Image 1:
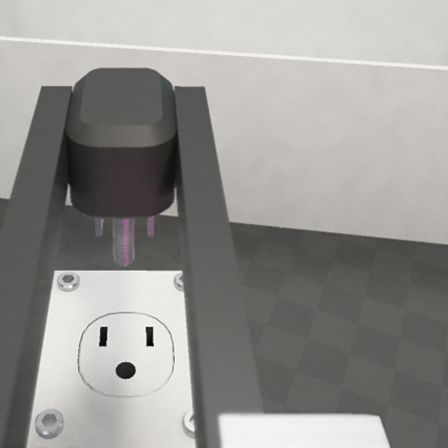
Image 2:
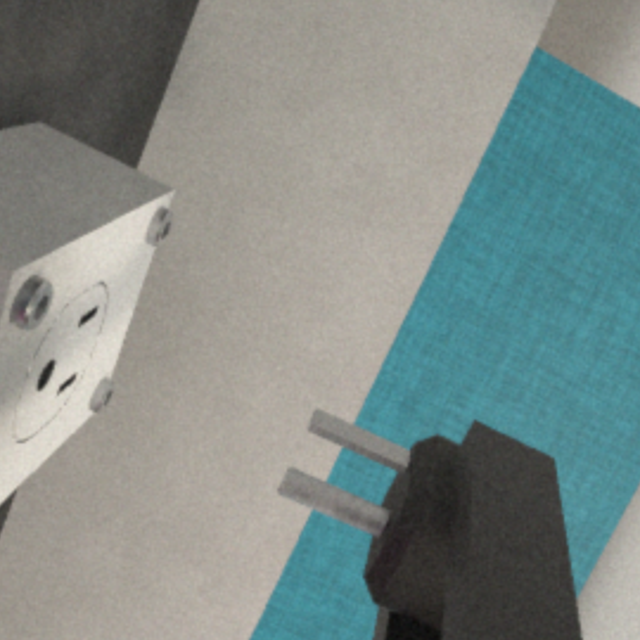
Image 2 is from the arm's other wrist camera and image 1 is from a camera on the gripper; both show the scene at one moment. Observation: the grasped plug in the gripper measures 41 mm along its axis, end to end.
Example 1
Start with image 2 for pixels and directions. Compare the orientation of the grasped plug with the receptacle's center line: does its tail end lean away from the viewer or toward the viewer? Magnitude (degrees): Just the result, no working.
0°
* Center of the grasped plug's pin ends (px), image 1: (124, 243)
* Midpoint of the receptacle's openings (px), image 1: (126, 351)
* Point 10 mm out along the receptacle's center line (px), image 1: (125, 324)
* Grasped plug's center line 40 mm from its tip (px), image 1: (122, 98)
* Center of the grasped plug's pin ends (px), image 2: (290, 462)
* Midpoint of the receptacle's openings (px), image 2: (63, 361)
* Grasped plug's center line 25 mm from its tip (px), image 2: (428, 524)
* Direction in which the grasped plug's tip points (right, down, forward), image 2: [-0.89, -0.41, -0.21]
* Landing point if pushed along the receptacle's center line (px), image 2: (63, 361)
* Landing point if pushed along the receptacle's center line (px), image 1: (126, 351)
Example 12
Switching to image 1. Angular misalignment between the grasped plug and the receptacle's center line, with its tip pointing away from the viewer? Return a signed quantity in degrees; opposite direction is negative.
0
